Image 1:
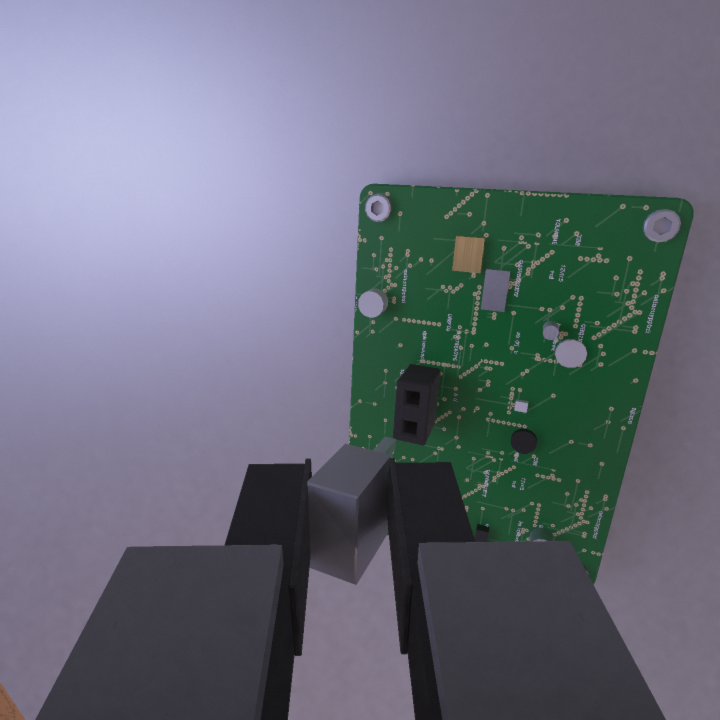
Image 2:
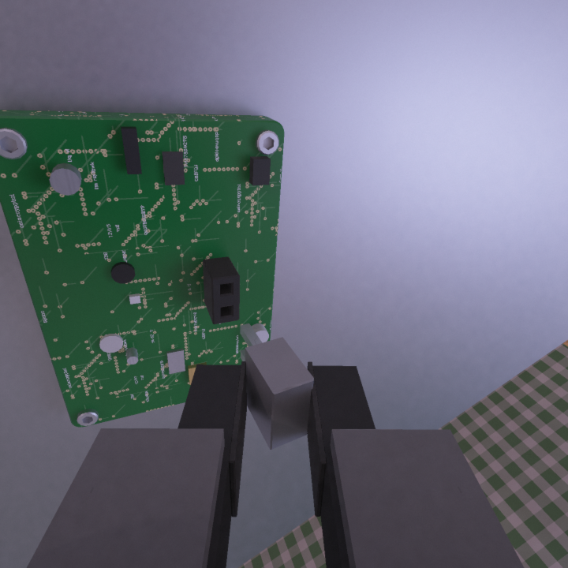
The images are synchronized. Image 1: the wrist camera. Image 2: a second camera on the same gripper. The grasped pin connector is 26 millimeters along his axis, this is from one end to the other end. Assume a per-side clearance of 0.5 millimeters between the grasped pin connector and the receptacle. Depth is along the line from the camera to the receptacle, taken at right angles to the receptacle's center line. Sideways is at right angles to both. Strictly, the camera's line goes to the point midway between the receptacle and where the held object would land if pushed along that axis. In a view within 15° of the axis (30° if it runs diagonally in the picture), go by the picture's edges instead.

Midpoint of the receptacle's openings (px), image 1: (410, 413)
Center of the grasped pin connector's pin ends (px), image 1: (389, 460)
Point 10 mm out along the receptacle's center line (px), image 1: (400, 431)
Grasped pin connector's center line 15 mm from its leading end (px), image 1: (358, 499)
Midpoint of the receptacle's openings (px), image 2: (226, 301)
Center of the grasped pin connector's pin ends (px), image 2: (244, 340)
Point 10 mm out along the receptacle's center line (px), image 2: (235, 320)
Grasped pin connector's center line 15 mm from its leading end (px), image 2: (269, 380)
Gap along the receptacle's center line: 21 mm
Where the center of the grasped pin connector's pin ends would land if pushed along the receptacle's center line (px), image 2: (224, 297)
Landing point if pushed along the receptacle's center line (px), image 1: (413, 418)
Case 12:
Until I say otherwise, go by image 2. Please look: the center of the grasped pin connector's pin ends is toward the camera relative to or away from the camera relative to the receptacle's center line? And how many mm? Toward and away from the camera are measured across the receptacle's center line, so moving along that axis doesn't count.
1 mm toward
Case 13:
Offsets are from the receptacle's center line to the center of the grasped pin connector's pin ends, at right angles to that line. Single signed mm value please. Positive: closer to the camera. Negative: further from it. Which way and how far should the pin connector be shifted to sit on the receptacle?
-1
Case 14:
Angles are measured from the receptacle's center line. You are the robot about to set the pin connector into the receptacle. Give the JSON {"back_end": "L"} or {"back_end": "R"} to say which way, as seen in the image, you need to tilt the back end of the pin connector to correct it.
{"back_end": "L"}
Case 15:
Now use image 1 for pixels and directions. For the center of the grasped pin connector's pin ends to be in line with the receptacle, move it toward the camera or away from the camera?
Toward
